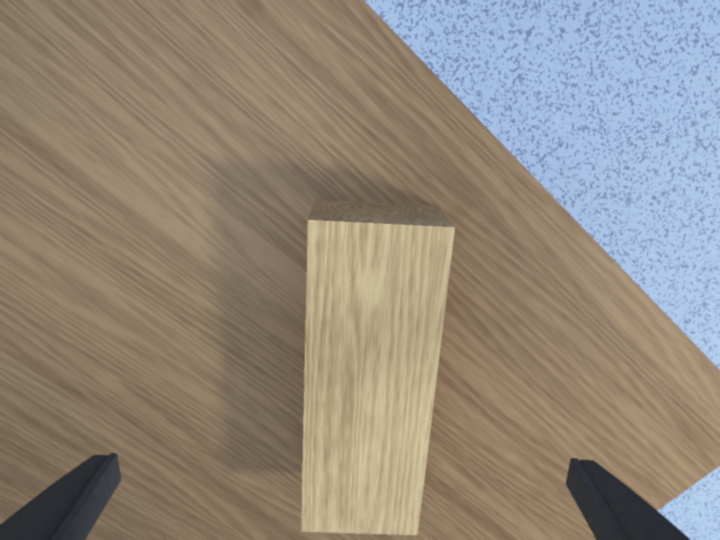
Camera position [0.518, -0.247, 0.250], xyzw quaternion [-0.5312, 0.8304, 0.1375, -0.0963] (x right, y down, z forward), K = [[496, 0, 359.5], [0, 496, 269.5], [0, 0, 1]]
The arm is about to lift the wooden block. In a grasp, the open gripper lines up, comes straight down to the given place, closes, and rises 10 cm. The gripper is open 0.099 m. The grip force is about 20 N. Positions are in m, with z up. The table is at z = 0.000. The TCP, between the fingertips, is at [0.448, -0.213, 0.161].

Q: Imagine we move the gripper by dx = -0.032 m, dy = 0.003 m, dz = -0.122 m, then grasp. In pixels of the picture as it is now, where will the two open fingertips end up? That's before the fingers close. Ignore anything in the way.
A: [266, 336] and [475, 339]

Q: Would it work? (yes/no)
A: yes

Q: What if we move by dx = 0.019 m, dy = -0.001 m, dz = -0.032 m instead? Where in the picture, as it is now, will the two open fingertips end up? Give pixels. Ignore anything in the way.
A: [134, 330] and [501, 335]

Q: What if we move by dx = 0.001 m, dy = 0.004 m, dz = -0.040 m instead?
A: [166, 372] and [500, 376]
